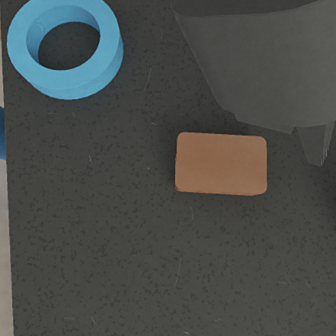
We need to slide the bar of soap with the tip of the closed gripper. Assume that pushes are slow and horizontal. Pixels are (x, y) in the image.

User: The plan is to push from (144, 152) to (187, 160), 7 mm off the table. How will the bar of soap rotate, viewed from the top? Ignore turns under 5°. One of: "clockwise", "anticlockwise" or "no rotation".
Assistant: no rotation

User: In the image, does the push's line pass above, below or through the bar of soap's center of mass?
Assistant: Through it

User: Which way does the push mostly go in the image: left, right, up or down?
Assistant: right
